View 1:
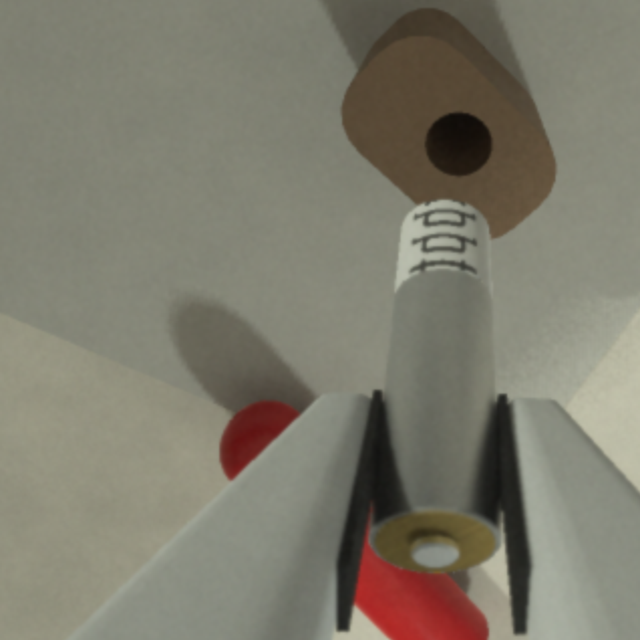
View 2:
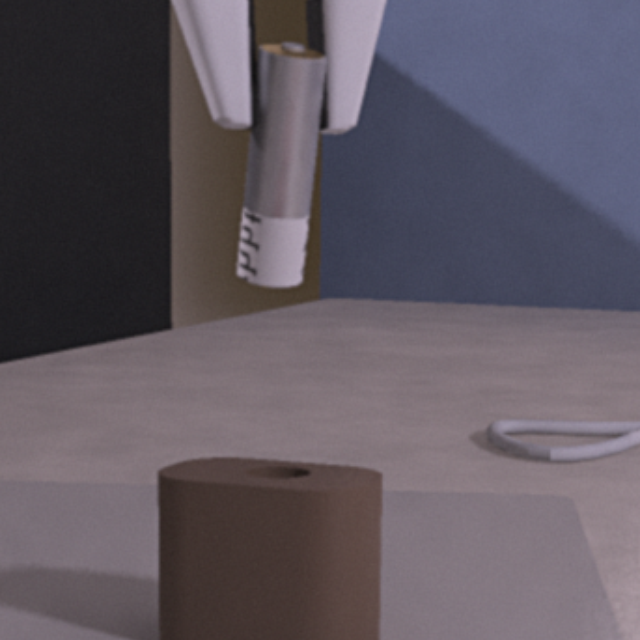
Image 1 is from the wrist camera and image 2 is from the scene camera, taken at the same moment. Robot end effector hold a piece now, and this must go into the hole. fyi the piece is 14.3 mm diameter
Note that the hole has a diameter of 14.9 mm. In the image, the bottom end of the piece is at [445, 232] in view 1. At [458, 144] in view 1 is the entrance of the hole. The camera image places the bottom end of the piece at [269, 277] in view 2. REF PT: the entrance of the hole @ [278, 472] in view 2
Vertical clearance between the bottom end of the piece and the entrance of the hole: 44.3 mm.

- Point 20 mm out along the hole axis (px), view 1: [458, 178]
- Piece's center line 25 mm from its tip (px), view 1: [441, 355]
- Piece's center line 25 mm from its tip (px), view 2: [280, 167]
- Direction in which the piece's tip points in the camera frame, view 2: [-0.16, 0.91, 0.39]
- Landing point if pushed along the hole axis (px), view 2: [268, 472]
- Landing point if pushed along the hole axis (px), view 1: [448, 143]

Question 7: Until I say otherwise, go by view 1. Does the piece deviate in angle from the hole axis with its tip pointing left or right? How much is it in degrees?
0 degrees

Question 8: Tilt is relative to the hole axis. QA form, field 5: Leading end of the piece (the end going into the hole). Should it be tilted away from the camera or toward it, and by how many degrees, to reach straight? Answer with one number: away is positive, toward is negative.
15°

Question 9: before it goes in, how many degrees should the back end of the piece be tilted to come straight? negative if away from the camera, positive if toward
+15°

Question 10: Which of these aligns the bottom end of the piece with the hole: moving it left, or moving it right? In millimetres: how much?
2.2 mm right

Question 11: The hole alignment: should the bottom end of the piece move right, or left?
Right

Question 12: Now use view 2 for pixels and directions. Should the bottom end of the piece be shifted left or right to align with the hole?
Right

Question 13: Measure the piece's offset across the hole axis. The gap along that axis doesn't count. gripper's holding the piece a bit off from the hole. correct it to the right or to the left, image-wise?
to the right
